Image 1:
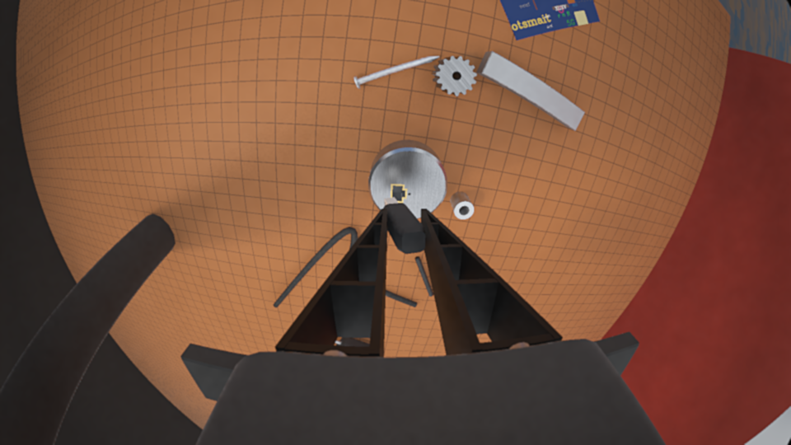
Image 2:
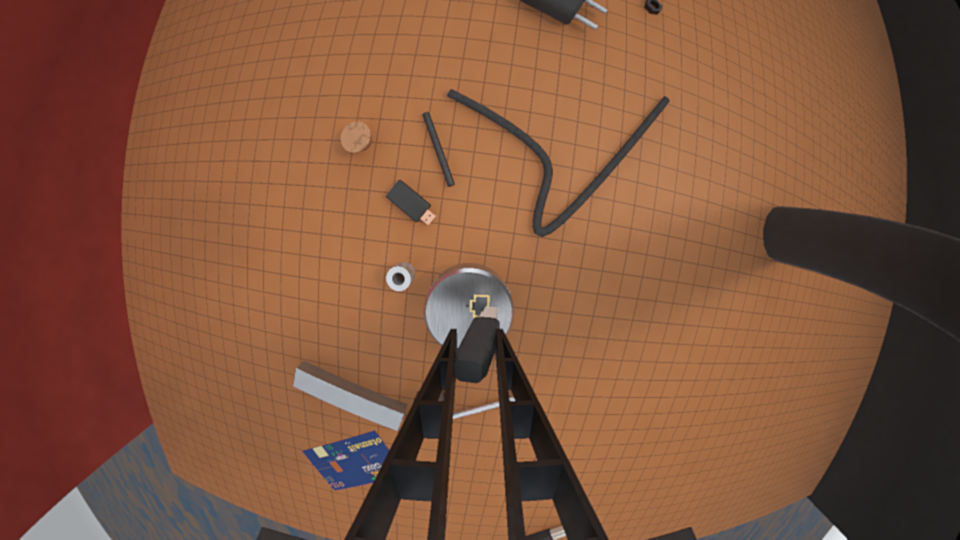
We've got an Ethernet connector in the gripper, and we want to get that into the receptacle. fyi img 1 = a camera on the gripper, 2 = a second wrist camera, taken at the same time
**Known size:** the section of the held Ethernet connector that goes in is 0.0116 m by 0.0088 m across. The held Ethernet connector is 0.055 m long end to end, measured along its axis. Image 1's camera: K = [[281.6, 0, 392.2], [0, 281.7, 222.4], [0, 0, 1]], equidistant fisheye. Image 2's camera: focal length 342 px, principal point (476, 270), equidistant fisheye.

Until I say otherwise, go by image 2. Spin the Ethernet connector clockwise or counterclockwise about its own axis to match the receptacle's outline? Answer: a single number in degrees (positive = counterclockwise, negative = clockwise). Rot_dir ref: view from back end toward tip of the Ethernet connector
-2
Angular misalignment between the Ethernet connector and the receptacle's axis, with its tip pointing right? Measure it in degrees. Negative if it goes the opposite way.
14
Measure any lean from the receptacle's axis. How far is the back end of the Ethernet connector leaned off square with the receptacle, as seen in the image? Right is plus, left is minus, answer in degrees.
-14°
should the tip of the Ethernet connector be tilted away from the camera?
yes
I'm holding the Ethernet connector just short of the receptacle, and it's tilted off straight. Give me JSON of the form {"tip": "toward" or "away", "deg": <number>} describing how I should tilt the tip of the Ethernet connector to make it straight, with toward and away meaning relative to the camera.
{"tip": "away", "deg": 7}
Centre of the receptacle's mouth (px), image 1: (397, 193)
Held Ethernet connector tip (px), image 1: (389, 206)
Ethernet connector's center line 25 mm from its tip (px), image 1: (398, 220)
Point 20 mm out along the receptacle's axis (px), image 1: (397, 206)
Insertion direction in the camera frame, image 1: [0.00, -0.52, 0.86]
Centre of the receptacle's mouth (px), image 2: (481, 306)
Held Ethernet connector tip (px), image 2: (491, 316)
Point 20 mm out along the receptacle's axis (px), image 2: (482, 316)
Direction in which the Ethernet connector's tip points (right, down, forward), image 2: [0.22, -0.31, 0.92]
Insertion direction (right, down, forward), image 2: [-0.01, -0.18, 0.98]
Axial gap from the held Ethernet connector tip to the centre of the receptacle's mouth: 20 mm
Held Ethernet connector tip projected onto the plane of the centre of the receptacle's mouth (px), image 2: (489, 306)
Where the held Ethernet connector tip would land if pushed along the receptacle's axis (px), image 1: (389, 193)
